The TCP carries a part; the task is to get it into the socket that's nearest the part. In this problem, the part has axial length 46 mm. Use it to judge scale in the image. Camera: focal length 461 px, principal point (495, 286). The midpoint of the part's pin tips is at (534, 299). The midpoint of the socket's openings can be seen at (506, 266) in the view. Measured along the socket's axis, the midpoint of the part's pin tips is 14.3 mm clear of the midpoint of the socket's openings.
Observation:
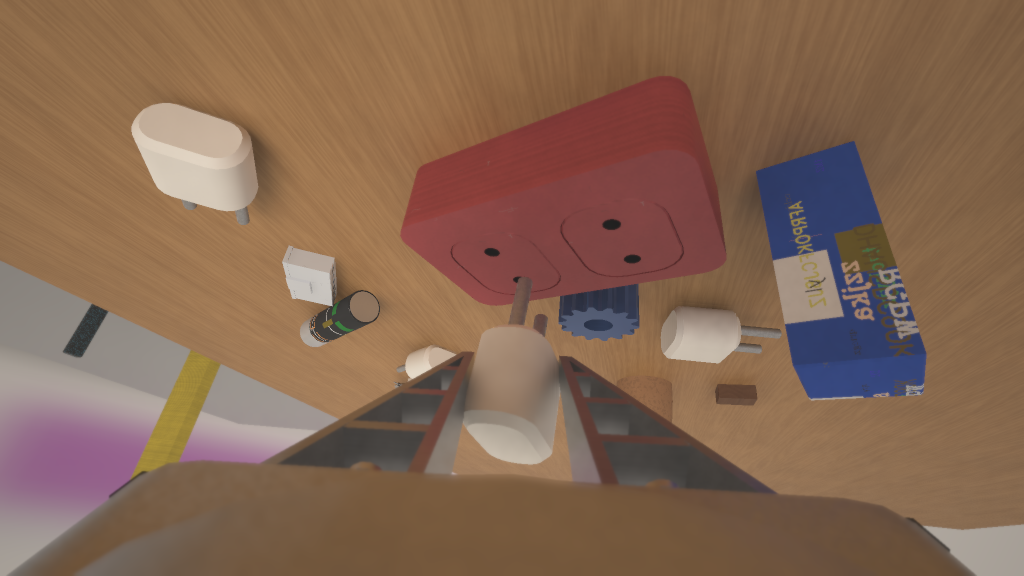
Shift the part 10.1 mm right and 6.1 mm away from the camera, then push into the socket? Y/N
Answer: No. That move goes the wrong way. Tilt the part's tail end 5° right and 8° away from the camera, pivoting on its leading end. Roll it 11° counterclockwise, as seen from its tail end. Move the part 10.1 mm left and 6.1 mm away from the camera. Then push it straight in.
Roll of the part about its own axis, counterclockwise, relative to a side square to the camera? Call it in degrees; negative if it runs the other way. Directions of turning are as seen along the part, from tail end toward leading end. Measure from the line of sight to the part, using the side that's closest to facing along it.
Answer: 22
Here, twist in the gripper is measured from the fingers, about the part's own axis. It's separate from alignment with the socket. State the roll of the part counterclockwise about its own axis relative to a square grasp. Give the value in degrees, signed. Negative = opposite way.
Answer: 18
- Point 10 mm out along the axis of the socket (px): (503, 292)
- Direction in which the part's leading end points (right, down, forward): [0.20, -0.78, 0.59]
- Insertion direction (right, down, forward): [0.12, -0.87, 0.48]
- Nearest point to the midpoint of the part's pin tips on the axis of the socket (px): (501, 304)
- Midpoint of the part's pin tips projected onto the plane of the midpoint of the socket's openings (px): (537, 260)
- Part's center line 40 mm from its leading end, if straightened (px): (521, 429)
